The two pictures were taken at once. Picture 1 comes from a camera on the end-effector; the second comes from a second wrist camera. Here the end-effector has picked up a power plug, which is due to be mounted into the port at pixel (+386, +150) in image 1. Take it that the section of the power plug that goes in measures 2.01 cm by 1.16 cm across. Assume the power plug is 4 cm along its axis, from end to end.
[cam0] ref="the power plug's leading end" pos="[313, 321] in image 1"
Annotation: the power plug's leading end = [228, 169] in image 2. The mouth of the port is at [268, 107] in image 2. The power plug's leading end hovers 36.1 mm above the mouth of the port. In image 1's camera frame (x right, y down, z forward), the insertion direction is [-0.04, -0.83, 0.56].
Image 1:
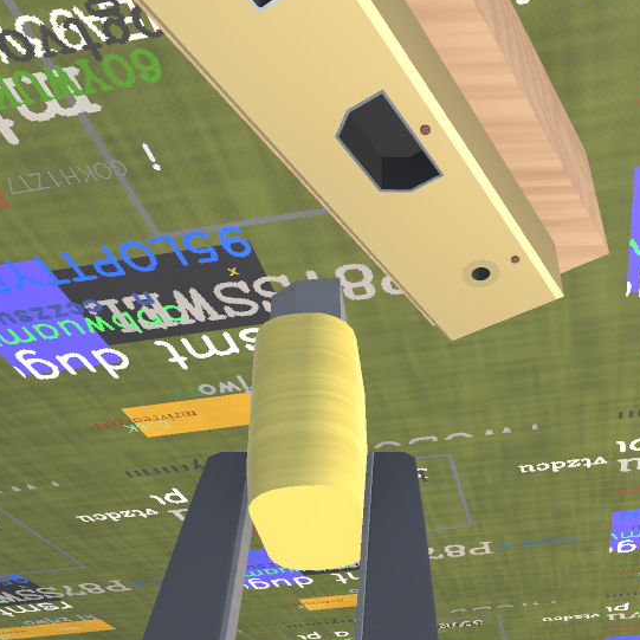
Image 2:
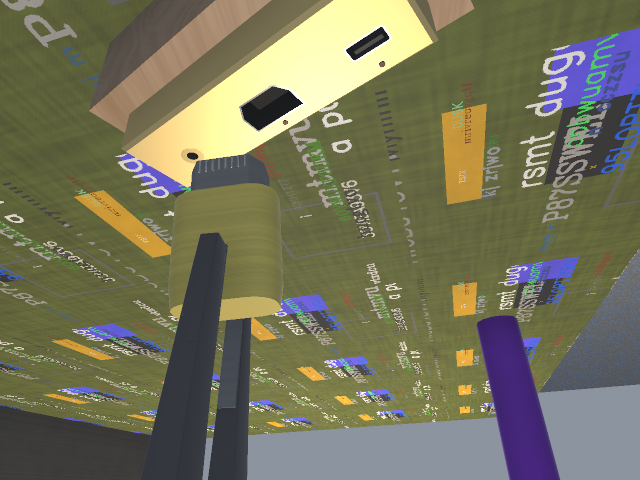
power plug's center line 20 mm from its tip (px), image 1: [312, 415]
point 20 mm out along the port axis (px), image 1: [385, 221]
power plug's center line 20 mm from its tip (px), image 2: [227, 233]
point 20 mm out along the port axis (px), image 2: [267, 152]
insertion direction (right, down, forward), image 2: [-0.03, -0.86, 0.51]
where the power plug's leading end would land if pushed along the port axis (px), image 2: [236, 79]
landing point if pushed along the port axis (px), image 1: [323, 184]
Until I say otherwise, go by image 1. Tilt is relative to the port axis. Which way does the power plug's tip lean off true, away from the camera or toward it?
Away
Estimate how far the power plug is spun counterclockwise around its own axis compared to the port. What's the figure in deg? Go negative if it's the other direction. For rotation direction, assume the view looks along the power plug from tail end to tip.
-30
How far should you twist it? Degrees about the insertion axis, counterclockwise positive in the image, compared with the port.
+30
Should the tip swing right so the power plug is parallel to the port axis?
yes
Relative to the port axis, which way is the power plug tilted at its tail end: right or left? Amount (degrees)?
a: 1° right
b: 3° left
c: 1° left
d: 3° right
d
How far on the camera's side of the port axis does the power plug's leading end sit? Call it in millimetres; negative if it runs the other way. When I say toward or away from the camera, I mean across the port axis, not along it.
-9.4
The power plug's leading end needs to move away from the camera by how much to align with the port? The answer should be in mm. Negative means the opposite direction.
-9.4
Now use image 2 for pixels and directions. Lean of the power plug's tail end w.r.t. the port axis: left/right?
right
